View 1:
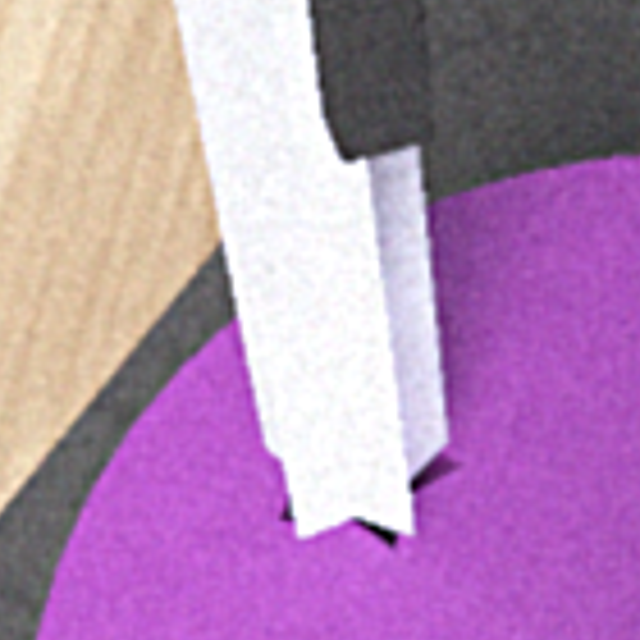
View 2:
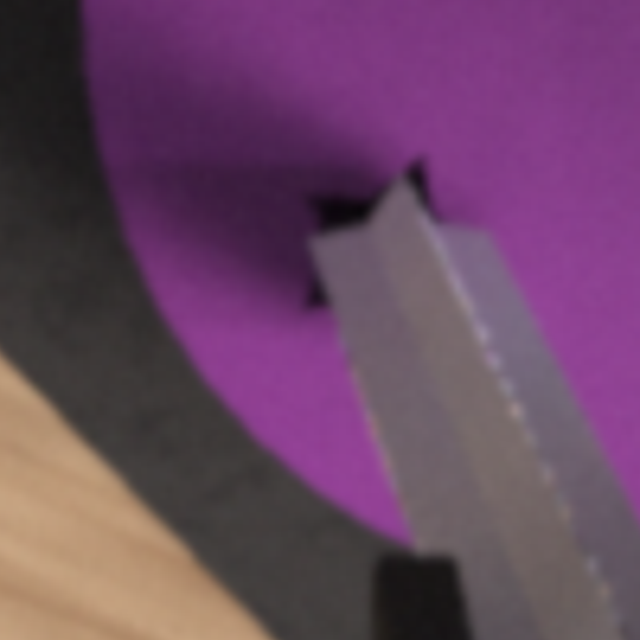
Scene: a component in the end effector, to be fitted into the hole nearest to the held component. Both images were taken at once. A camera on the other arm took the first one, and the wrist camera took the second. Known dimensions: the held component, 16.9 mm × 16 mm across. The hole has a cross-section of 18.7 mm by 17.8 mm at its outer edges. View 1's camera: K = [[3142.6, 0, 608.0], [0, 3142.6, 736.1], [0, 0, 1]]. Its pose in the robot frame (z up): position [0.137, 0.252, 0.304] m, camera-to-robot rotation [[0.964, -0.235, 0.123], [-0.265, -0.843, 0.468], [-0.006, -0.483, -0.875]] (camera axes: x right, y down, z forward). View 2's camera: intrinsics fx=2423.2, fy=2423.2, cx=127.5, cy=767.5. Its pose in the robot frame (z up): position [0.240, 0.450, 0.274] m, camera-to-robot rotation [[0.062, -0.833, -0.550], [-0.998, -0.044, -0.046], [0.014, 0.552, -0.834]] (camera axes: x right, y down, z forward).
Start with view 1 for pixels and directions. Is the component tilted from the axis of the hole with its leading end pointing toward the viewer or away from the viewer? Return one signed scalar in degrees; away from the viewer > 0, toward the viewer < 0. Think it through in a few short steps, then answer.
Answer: Leading end at [357, 473]
50 mm back along its center line: [308, 160]
If it were straight, that would be at [309, 123]
The difference has a component of 34.7 px toward the viewer
At about 9.84 px/mm, that's 34.7 / 9.84 = 3.5 mm
Its rear end leans asin(3.5 / 50) = 4° that way, so its leading end points away from the viewer
Answer: 4
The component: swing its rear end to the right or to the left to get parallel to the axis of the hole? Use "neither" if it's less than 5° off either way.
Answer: neither
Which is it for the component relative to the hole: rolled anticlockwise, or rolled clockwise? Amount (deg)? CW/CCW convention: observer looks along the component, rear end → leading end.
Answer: Anticlockwise, 18°
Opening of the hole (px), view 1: [362, 467]
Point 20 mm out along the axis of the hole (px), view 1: [345, 341]
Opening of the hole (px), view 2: [386, 250]
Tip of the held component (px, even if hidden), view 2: [395, 259]
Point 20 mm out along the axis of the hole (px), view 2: [410, 336]
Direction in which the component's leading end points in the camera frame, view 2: [-0.08, -0.57, 0.82]
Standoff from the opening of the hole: 0.6 mm
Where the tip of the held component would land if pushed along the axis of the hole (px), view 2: [394, 257]
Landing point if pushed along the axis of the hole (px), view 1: [358, 476]
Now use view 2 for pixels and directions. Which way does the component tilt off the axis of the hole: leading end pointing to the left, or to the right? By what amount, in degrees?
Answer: Left, 3°
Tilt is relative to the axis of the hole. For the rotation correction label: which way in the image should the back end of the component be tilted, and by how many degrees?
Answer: Left, 3°
